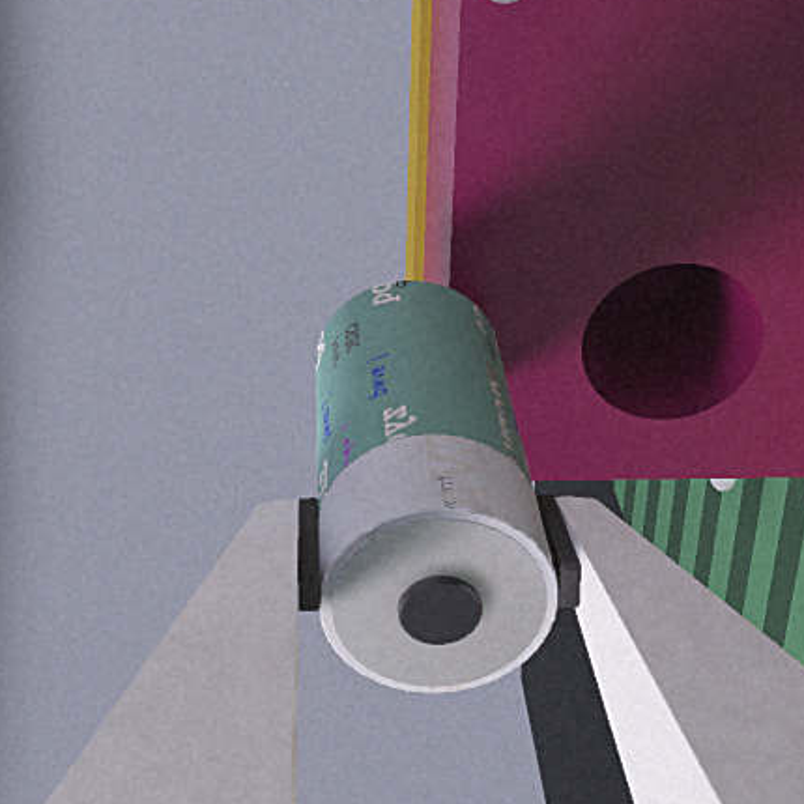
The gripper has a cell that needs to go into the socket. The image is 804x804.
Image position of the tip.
(407, 358)

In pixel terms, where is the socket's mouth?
(672, 343)

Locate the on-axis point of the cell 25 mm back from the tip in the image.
(420, 465)

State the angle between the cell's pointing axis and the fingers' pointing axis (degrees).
12

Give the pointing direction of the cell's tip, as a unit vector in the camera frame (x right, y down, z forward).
[-0.02, -0.43, 0.90]

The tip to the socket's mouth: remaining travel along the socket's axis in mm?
4 mm

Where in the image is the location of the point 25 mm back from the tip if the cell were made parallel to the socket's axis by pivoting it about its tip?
(420, 465)

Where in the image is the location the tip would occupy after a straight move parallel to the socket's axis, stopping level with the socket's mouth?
(405, 343)

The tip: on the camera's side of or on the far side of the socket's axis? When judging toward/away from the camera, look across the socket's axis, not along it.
Camera's side

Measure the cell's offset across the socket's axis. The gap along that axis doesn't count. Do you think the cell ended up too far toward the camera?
Yes
